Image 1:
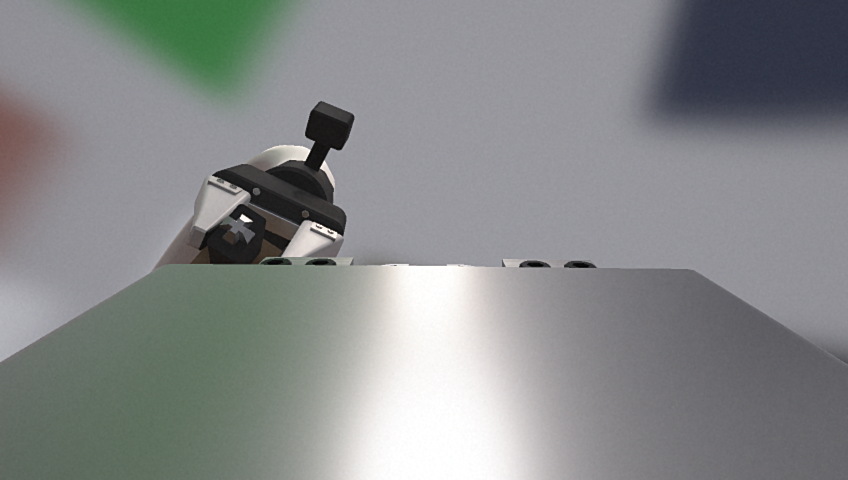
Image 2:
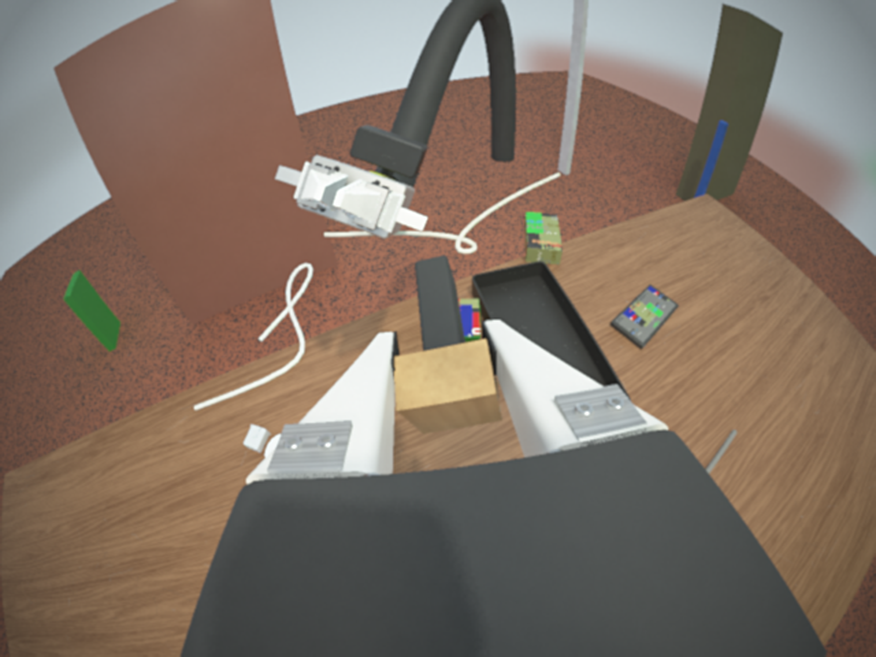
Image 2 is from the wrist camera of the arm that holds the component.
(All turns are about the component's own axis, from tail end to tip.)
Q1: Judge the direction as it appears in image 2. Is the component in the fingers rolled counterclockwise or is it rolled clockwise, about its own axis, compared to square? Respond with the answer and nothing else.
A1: Counterclockwise
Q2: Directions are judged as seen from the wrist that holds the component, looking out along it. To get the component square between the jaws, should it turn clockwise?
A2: Yes
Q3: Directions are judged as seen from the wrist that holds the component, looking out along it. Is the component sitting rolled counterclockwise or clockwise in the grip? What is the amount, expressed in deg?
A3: 10.1° counterclockwise
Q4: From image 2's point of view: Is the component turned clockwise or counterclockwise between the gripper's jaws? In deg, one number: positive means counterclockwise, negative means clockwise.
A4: 10.1
